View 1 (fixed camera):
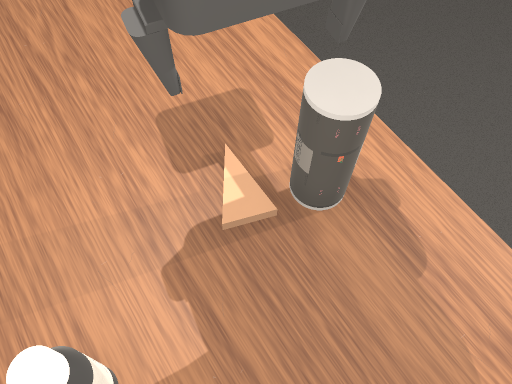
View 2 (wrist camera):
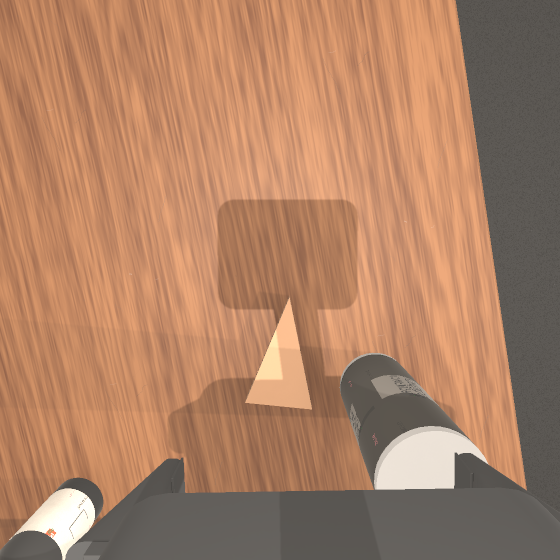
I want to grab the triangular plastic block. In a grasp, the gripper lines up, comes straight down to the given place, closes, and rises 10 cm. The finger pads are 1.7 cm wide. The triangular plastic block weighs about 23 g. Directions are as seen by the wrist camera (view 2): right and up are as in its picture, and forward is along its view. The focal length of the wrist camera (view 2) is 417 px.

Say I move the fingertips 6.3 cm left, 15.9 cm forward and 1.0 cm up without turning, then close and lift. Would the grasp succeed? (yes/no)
no

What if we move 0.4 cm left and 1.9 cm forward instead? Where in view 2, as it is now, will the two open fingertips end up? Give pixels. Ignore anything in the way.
(186, 457) and (427, 453)

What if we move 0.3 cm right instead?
(193, 478) and (462, 473)

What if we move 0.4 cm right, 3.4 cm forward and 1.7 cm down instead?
(210, 480) and (433, 476)
